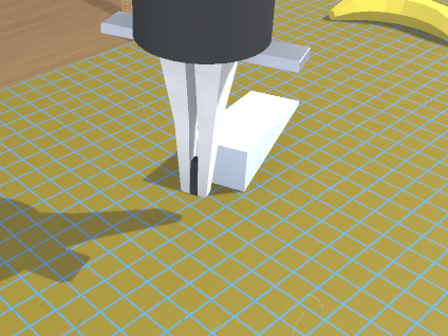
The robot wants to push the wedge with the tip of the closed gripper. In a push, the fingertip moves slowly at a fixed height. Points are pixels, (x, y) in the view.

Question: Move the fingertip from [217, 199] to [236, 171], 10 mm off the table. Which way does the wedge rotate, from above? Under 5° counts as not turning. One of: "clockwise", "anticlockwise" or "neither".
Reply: neither
